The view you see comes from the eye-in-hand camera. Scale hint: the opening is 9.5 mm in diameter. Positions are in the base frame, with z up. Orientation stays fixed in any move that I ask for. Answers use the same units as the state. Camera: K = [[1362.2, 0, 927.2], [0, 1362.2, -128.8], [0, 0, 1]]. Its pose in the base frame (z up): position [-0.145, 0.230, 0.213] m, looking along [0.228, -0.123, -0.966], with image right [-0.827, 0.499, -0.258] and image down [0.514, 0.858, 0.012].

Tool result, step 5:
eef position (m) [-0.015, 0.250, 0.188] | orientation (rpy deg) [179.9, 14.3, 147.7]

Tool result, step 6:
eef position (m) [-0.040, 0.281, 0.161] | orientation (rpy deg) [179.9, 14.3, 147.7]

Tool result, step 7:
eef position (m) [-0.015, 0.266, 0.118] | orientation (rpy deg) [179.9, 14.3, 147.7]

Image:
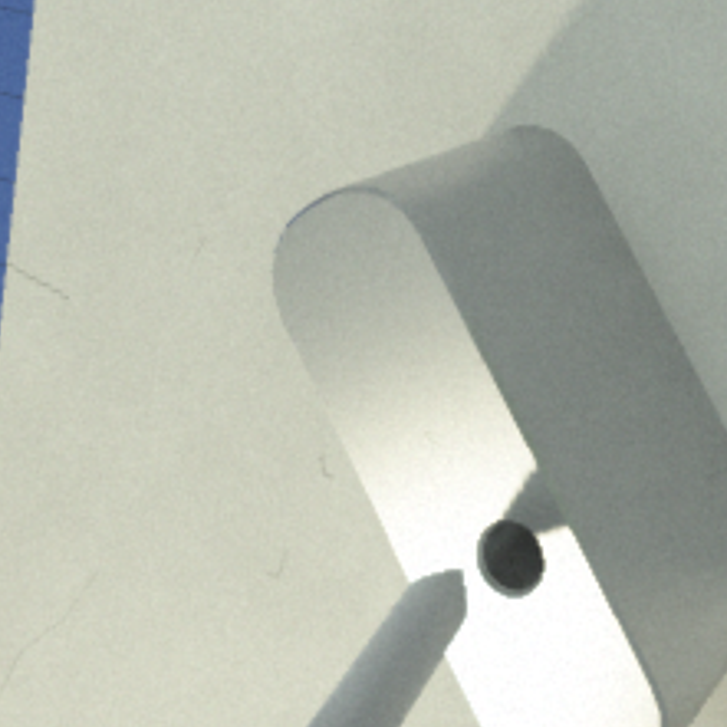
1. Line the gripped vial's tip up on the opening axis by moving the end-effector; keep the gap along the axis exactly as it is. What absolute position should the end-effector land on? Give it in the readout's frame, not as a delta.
[-0.020, 0.268, 0.118]
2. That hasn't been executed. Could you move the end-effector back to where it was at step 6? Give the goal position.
[-0.040, 0.281, 0.161]
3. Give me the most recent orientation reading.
[179.9, 14.3, 147.7]
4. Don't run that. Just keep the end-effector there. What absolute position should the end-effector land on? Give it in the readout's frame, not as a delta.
[-0.015, 0.266, 0.118]
